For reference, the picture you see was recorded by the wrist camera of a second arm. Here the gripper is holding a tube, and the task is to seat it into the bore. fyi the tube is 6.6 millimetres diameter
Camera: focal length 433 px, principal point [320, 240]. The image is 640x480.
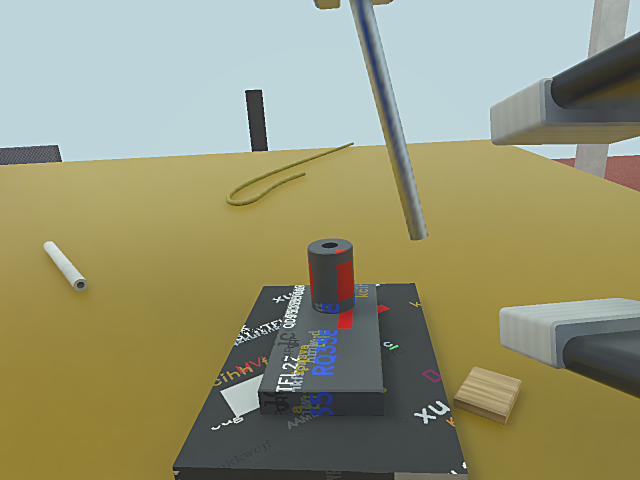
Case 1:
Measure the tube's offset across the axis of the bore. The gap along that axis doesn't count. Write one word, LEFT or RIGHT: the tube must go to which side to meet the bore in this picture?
LEFT
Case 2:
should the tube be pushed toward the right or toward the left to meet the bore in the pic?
toward the left
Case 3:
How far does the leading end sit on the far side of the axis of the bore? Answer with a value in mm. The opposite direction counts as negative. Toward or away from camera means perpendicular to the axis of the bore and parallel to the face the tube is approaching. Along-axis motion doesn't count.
-13.8
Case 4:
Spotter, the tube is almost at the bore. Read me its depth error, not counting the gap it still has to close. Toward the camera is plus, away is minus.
+13.8 mm
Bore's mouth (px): [329, 245]
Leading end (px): [419, 236]
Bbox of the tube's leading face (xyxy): [410, 233, 428, 240]
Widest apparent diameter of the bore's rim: 17 px
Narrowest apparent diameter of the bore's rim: 6 px
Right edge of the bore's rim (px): [338, 245]
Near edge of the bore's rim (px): [329, 248]
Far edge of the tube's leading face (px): [418, 234]
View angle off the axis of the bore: 71°
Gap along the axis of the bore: 7.2 mm
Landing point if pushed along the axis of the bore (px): [419, 255]
